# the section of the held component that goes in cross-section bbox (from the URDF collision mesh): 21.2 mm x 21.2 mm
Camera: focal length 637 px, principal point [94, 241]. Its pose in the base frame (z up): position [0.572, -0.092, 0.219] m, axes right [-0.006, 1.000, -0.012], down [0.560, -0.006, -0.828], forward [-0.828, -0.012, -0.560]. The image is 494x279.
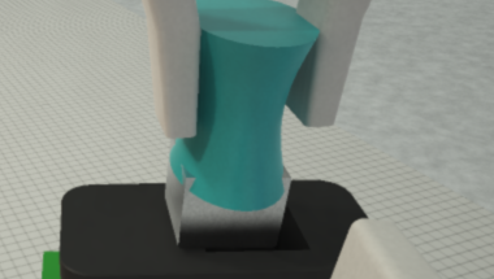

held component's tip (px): [216, 223]
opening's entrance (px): [246, 222]
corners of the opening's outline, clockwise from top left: [190, 199], [282, 197], [310, 249], [205, 252]
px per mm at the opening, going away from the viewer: 2.3
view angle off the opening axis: 58 deg
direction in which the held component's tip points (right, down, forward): [-0.03, 0.83, 0.56]
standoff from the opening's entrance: 1 mm
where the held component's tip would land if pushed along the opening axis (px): [216, 225]
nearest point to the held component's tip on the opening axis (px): [247, 220]
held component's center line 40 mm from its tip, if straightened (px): [236, 48]
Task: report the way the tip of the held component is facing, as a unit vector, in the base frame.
[0.00, -0.04, -1.00]
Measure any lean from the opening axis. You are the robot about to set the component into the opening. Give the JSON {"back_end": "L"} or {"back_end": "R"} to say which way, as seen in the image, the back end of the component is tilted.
{"back_end": "R"}
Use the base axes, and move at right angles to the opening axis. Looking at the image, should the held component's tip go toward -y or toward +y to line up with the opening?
+y
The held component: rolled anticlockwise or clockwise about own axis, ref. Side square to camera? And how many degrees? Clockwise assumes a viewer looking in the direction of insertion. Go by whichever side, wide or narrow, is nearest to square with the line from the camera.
anticlockwise, 16 deg
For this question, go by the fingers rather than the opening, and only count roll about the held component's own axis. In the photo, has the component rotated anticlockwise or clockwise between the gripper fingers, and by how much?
It has rotated 3° clockwise between the fingers.
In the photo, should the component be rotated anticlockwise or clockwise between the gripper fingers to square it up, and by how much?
It should be rotated 3° anticlockwise between the fingers.
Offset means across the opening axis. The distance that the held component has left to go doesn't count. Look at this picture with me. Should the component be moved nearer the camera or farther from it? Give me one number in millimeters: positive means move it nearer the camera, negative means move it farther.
-2 mm
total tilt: 2 deg
